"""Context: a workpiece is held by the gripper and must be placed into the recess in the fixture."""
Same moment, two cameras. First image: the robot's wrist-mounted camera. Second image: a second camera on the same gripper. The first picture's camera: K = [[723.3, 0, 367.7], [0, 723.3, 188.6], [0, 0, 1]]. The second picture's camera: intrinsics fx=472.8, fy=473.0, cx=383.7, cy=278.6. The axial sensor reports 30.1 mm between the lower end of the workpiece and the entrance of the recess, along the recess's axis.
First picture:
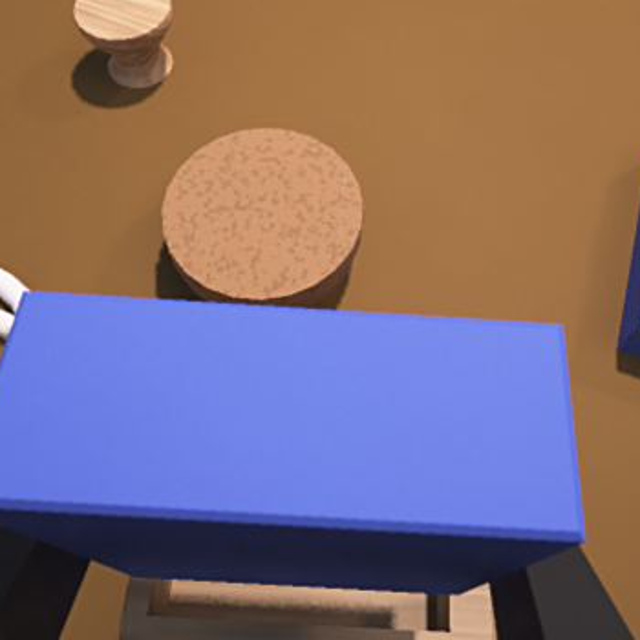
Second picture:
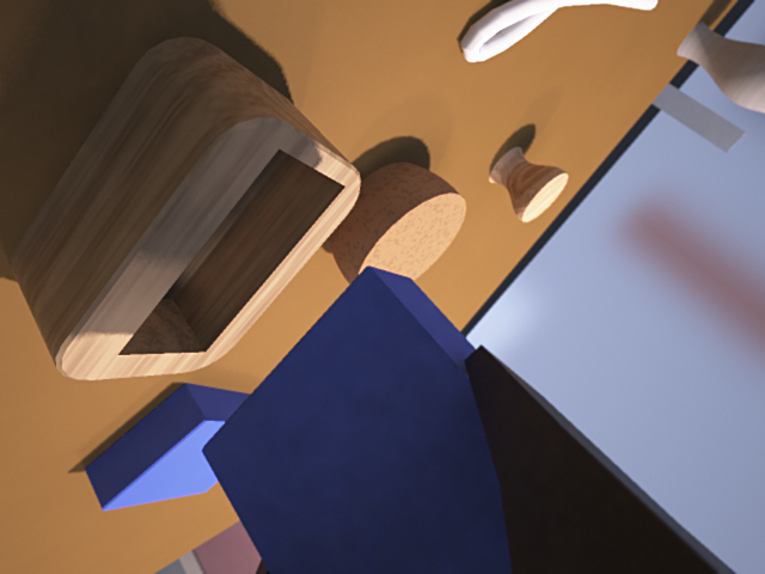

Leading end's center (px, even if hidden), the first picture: (302, 522)
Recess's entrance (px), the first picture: (305, 551)
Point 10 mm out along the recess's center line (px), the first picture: (304, 545)
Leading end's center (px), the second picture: (306, 359)
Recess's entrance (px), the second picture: (236, 267)
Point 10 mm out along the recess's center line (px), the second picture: (256, 296)
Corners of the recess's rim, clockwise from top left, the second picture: (279, 148), (345, 186), (205, 352), (117, 355)
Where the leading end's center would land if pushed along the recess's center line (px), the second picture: (240, 268)
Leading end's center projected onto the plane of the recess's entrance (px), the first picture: (306, 543)

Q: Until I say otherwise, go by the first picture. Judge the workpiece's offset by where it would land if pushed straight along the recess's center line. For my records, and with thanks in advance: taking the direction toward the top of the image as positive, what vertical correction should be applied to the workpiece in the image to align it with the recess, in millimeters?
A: -2 mm

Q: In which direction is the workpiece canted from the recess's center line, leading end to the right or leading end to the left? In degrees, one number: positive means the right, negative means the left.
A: 0

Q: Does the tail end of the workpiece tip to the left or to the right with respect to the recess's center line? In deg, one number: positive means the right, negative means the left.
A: 0
